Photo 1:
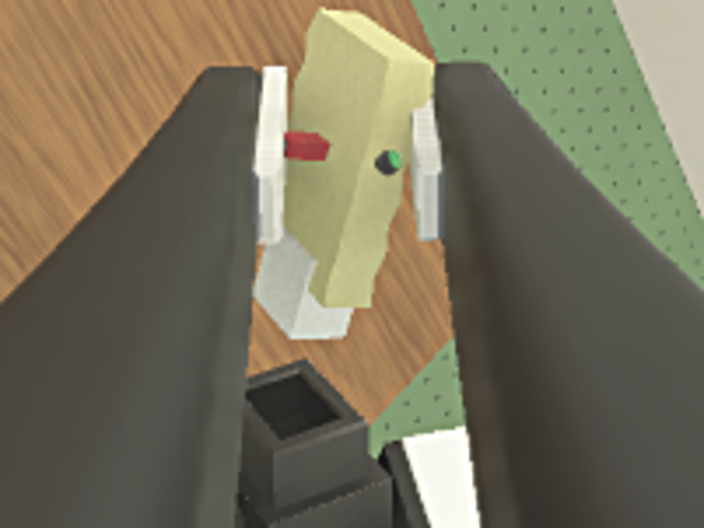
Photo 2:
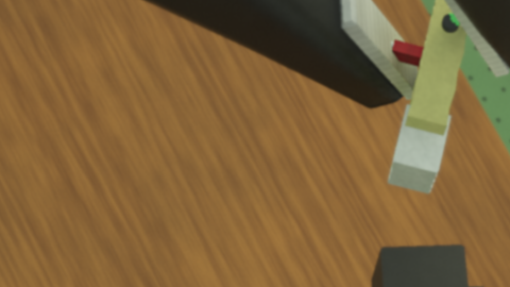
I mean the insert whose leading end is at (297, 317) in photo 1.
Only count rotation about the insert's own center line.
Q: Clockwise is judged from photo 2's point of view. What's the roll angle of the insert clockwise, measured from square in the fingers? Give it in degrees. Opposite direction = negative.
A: 30

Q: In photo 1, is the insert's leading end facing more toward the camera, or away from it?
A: Away
